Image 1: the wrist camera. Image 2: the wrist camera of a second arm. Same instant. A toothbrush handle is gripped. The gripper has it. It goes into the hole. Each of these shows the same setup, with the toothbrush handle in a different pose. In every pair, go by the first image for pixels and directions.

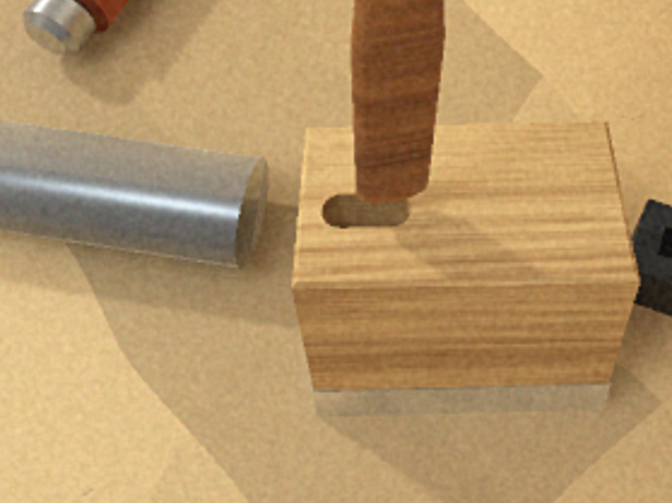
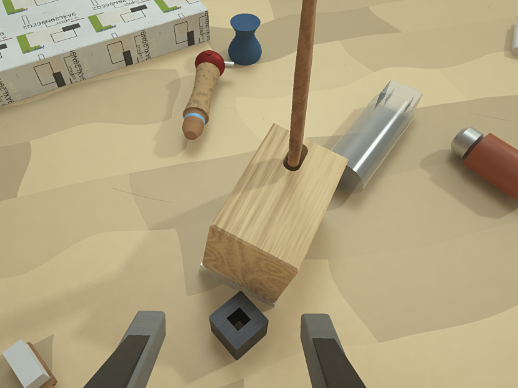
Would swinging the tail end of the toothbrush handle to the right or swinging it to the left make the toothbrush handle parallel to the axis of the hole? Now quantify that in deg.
Left, 2 degrees
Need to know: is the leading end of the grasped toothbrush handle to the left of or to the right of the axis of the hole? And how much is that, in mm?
Right, 6 mm
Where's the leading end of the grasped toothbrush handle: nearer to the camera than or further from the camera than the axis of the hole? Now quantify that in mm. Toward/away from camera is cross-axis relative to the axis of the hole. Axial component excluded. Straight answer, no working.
0 mm
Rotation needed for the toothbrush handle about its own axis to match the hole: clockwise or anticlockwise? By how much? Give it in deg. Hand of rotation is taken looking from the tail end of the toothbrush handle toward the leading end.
Clockwise, 13 degrees
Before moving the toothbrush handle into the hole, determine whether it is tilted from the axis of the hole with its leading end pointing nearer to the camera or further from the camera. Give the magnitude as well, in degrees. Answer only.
Further, 12 degrees
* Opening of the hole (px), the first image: [366, 210]

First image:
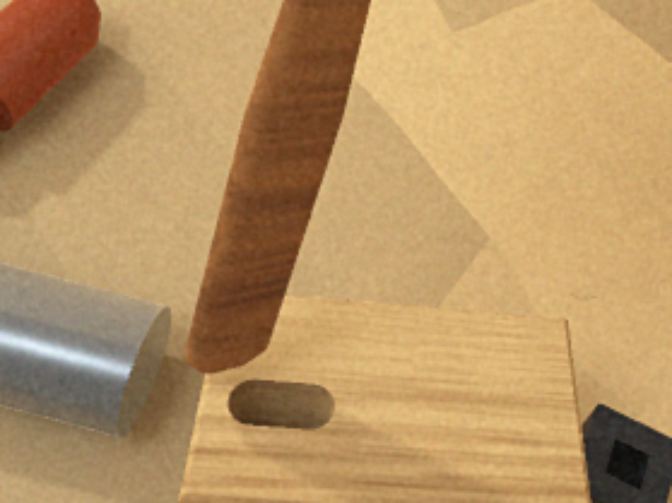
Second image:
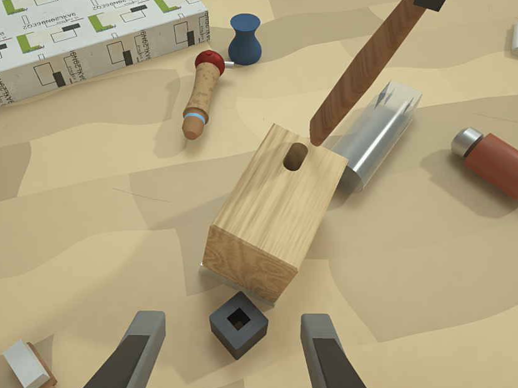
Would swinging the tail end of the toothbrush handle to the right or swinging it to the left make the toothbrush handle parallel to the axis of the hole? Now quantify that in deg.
Left, 11 degrees
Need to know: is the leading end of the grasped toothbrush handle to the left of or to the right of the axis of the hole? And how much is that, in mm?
Left, 10 mm
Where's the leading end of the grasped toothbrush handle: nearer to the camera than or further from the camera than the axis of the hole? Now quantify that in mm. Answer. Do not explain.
Further, 4 mm
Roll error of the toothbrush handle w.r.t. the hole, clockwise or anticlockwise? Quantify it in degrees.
Anticlockwise, 30 degrees
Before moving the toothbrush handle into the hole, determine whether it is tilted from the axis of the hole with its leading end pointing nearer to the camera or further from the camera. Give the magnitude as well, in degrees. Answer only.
Nearer, 6 degrees
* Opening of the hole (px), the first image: [281, 404]
